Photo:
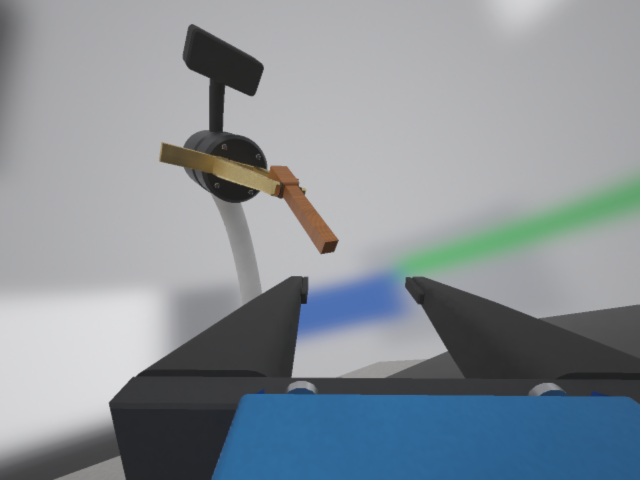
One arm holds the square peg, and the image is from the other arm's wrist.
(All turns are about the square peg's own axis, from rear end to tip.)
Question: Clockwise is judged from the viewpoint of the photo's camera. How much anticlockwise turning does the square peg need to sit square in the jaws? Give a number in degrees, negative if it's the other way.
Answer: -14.4
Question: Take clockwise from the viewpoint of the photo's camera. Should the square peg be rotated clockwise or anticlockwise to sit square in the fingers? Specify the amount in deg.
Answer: Clockwise, 14.4 degrees
